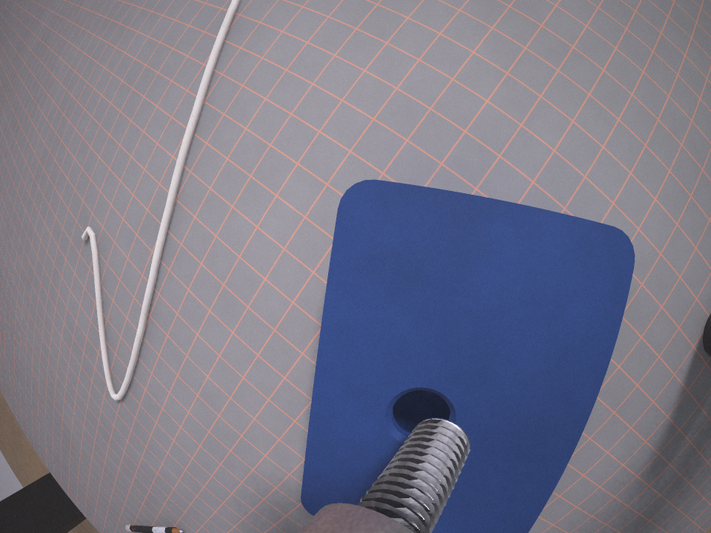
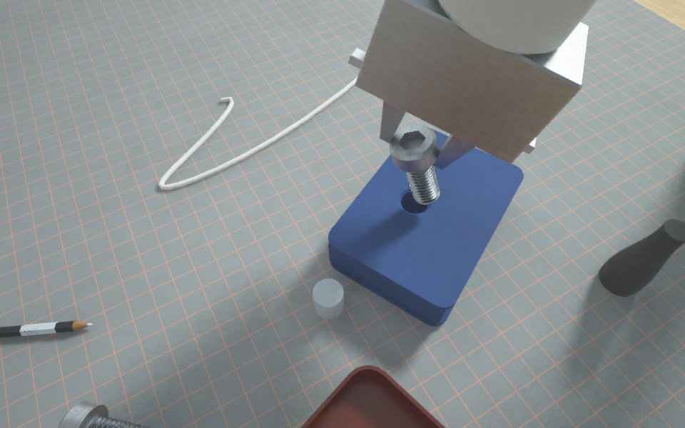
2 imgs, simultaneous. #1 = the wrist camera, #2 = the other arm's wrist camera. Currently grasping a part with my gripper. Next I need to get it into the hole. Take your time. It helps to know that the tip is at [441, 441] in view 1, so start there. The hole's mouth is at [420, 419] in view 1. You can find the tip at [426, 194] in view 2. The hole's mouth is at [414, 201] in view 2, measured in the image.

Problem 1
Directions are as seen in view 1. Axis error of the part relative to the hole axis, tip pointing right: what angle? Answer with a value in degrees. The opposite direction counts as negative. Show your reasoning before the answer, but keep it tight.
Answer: Tip at [441, 441]
30 mm back along its center line: [402, 506]
If it were straight, that would be at [437, 506]
The difference has a component of 35.3 px left
At about 4.03 px/mm, that's 35.3 / 4.03 = 8.8 mm
Its rear end leans asin(8.8 / 30) = 17° that way, so its tip points right
Final answer: 17

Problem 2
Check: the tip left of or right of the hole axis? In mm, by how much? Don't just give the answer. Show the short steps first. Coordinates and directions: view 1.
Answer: Tip at [441, 441], hole at [420, 419]
Gap along the axis ≈ 13.0 mm
Pushed straight in, it lands at [441, 421]
Its miss has a component of 21.6 px right
Scale that way ≈ 2.84 px/mm
Offset = 21.6 / 2.84 = 7.6 mm
Final answer: Right, 7.6 mm

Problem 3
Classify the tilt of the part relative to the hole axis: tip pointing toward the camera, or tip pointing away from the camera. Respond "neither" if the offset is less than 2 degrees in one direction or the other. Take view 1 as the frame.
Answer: Toward
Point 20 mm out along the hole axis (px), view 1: [415, 451]
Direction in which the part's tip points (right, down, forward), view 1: [0.50, -0.18, 0.84]
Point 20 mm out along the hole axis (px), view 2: [418, 185]
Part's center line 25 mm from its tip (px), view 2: [420, 173]
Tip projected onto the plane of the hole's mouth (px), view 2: [424, 204]
